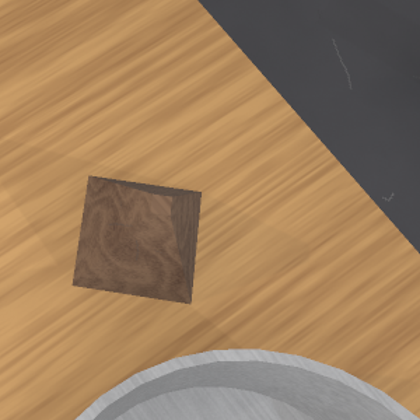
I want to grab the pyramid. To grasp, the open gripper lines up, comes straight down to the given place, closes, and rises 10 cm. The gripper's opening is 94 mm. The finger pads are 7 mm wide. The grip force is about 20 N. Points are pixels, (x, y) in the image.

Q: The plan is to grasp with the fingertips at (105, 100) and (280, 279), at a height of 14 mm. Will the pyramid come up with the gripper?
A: No
